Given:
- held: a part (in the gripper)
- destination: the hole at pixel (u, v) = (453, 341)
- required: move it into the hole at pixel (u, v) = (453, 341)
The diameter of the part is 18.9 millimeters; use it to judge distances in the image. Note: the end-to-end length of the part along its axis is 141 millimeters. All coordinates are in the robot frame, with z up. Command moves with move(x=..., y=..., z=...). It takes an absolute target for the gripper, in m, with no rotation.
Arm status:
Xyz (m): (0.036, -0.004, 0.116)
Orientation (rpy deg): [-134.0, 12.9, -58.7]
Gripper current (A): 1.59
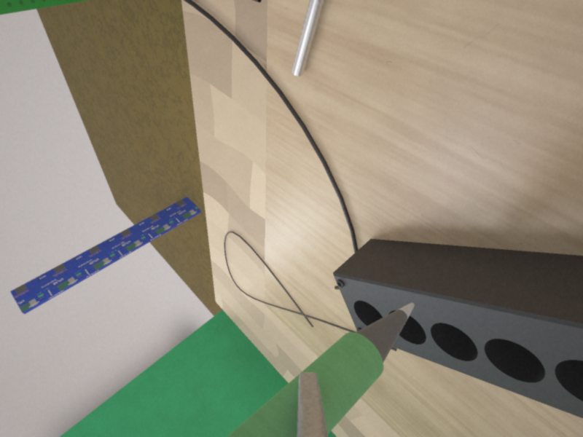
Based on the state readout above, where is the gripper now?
(0.036, -0.004, 0.116)
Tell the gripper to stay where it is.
move(x=0.036, y=-0.004, z=0.116)
